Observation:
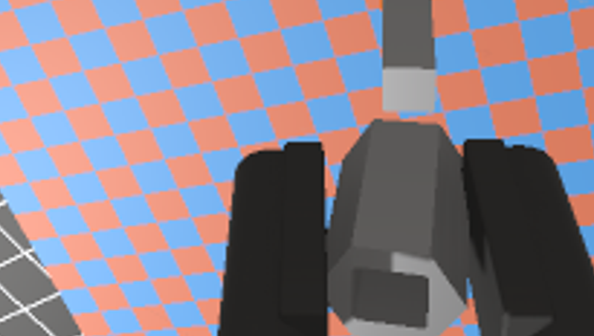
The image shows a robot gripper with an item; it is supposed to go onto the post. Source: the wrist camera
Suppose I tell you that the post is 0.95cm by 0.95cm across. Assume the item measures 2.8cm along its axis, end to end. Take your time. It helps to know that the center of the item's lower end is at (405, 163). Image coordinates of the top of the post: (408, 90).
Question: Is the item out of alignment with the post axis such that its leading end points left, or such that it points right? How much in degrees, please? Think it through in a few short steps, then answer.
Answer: Leading end at (405, 163)
20 mm back along its center line: (394, 255)
If it were straight, that would be at (407, 257)
The difference has a component of 12.9 px left
At about 7.4 px/mm, that's 12.9 / 7.4 = 1.7 mm
Its back end leans asin(1.7 / 20) = 5° that way, so its leading end points right
Final answer: 5° right
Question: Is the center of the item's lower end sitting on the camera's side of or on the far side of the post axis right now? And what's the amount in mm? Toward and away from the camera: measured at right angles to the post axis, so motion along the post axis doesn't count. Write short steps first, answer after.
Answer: Leading end at (405, 163), post at (408, 90)
Gap along the axis ≈ 24.0 mm
Pushed straight on, it lands at (403, 77)
Its miss has a component of 12.5 px towards the camera
Scale that way ≈ 4.58 px/mm
Offset = 12.5 / 4.58 = 2.7 mm
Final answer: 2.7 mm to the camera's side
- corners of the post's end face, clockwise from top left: (381, 68), (436, 69), (434, 112), (381, 111)
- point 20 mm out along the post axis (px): (410, 161)
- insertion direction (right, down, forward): [0.18, -0.52, 0.84]
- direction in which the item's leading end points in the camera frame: [0.26, -0.51, 0.82]
